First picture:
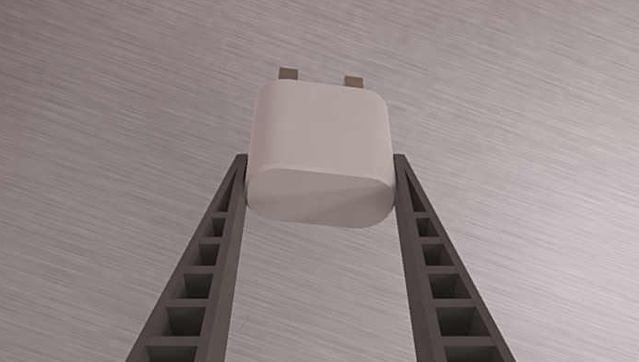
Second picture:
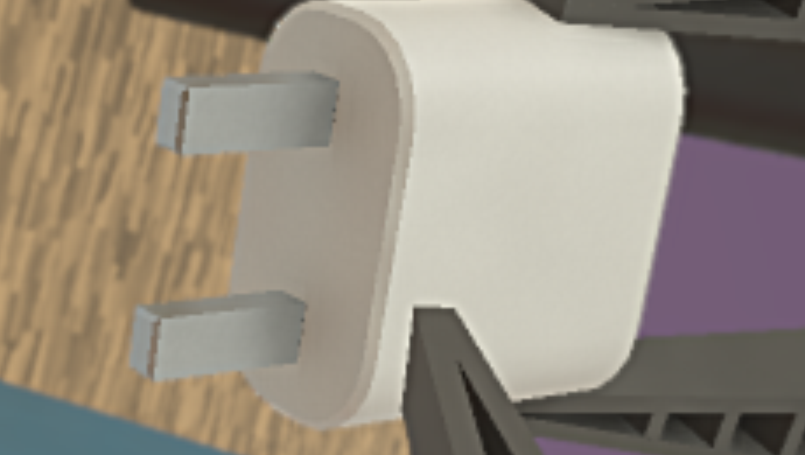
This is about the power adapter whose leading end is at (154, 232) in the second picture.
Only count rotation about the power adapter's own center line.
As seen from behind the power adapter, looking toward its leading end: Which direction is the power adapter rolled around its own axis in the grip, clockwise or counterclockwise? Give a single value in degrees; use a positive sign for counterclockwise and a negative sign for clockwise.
-9
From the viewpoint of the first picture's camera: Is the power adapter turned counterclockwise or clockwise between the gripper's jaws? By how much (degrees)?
Clockwise, 9 degrees
